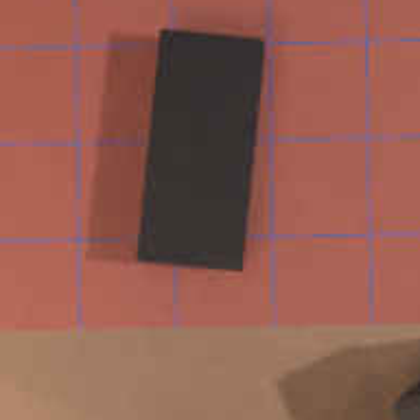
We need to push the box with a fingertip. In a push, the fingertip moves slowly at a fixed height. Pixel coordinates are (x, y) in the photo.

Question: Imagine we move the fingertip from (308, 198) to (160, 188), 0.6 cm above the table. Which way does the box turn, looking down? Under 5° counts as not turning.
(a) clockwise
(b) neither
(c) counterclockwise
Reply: a
